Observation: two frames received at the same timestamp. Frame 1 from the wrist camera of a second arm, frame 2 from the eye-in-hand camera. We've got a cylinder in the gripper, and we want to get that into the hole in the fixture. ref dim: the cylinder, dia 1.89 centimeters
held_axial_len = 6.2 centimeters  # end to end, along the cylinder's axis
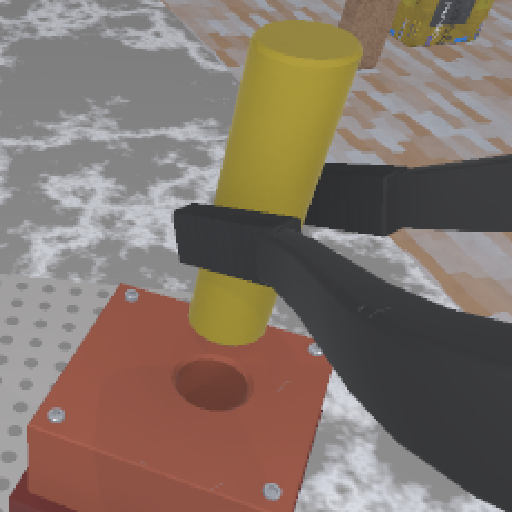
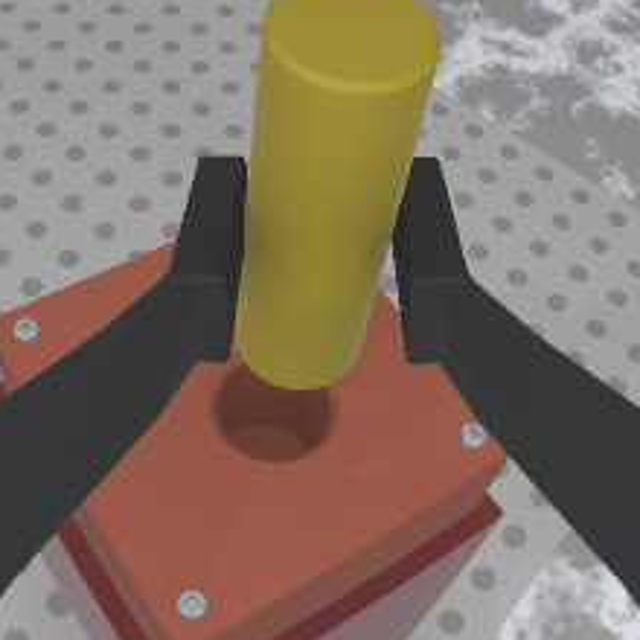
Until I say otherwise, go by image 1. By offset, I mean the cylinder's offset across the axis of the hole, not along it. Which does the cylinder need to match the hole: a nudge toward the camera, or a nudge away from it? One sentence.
It needs a nudge toward the camera.

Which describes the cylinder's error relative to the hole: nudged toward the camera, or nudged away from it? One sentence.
It's nudged away from the camera.

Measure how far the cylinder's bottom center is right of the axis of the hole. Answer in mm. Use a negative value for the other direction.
-0.8
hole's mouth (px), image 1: (212, 381)
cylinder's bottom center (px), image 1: (226, 322)
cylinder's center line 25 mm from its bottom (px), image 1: (252, 231)
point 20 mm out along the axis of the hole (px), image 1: (230, 321)
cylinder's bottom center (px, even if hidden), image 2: (297, 337)
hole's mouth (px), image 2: (274, 404)
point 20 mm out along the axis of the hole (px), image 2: (285, 341)
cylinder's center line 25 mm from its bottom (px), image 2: (315, 238)
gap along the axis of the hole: 16.9 mm
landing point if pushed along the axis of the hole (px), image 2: (287, 390)
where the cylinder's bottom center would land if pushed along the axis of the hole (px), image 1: (212, 372)
